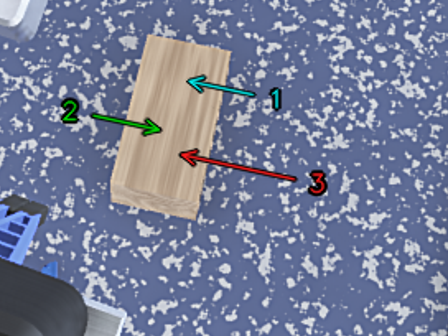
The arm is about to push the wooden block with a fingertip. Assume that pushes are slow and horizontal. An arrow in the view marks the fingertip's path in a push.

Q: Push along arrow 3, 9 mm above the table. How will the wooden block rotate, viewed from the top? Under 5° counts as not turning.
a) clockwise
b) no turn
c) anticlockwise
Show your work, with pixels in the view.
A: The push goes from (294, 179) to (182, 155).
In the view, it goes mostly left.
The center of mass is at (171, 126).
The push's line passes below the center of mass.
Pushing left, below the center of mass, turns it clockwise.
Answer: a
